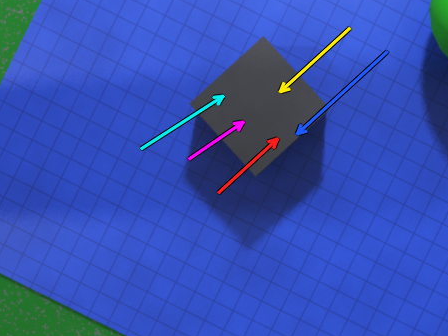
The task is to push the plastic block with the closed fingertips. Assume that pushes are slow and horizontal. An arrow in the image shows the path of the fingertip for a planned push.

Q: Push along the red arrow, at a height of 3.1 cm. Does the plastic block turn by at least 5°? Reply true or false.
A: true
